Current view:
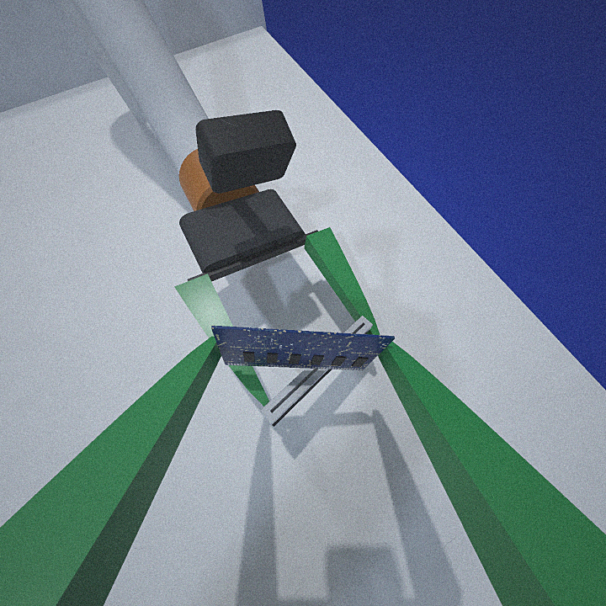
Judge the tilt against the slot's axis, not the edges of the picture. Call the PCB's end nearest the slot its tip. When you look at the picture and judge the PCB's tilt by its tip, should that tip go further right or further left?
The tip should go further right.
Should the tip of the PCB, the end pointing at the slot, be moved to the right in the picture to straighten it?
Yes
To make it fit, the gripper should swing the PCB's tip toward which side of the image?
Right
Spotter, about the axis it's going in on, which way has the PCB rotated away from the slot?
Clockwise
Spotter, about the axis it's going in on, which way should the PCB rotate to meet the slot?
Counterclockwise
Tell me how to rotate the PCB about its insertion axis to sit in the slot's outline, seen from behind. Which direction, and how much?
Counterclockwise, 42.9 degrees
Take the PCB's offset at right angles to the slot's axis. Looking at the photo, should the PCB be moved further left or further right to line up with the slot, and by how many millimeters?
Further right, 17.4 mm
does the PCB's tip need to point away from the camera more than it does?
yes
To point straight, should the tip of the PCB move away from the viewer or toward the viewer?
away
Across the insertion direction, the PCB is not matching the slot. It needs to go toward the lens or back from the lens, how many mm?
Back from the lens, 8.7 mm.
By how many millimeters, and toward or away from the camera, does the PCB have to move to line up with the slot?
8.7 mm away from the camera.
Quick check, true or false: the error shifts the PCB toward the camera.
True
